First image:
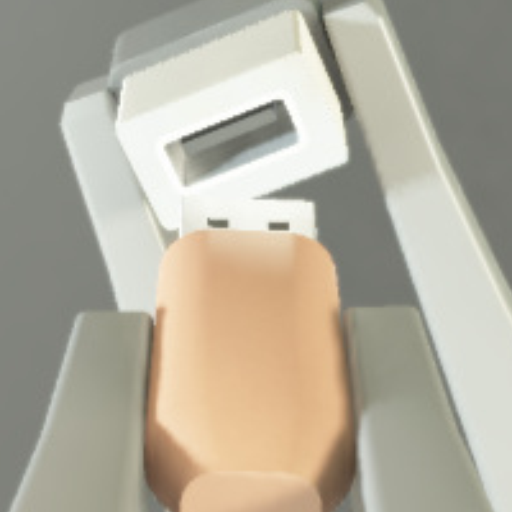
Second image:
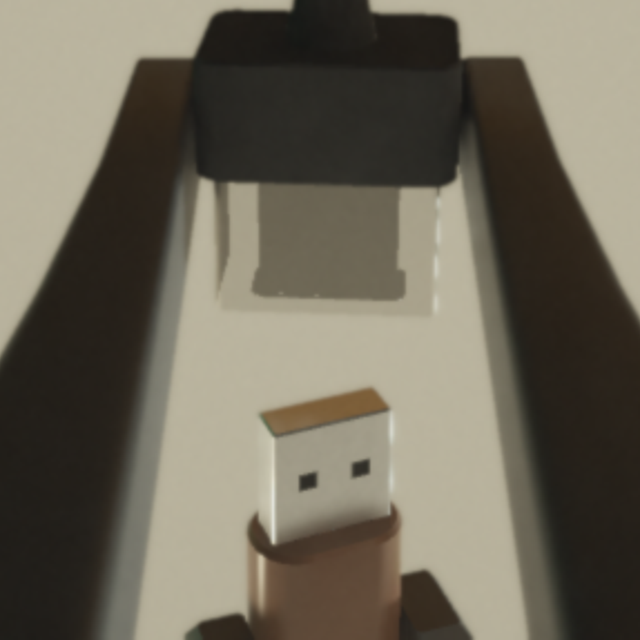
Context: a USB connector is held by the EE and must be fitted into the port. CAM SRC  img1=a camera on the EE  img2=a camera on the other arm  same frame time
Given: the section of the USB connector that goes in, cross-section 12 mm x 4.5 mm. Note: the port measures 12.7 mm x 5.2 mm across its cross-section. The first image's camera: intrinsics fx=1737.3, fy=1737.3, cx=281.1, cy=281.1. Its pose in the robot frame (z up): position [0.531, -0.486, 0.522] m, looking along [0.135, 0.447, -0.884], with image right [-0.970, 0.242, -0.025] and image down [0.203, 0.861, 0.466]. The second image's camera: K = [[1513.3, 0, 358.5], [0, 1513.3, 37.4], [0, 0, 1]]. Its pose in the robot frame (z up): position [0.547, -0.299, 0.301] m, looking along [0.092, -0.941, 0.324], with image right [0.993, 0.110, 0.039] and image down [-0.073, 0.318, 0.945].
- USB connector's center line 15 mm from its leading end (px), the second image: (324, 544)
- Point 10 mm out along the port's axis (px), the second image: (328, 376)
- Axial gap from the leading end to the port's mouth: 12 mm
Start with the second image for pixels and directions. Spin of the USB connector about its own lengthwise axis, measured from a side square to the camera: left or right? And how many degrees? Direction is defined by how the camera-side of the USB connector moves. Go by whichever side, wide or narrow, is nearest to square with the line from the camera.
23 degrees right
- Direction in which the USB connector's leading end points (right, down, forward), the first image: [-0.02, -0.45, 0.89]
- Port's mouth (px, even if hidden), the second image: (329, 281)
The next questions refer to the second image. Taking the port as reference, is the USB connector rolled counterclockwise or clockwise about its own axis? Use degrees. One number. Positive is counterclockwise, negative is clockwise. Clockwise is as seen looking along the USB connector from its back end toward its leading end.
-26
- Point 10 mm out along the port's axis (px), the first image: (232, 185)
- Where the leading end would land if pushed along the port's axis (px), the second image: (326, 297)
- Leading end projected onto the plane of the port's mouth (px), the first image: (245, 169)
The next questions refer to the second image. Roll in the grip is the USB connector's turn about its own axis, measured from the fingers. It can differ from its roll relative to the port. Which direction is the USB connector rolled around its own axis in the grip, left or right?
Right
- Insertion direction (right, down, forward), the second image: [0.01, -0.95, -0.32]
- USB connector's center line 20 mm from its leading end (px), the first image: (248, 324)
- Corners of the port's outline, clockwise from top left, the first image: (161, 144), (282, 95), (303, 142), (183, 189)
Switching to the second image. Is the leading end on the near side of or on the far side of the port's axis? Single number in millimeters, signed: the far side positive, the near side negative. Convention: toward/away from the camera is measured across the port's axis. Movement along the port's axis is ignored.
-3
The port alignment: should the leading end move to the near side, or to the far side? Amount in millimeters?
3 mm to the far side
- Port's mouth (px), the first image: (232, 143)
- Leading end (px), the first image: (246, 220)
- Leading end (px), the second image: (325, 409)
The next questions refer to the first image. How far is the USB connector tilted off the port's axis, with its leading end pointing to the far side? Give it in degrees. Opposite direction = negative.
0
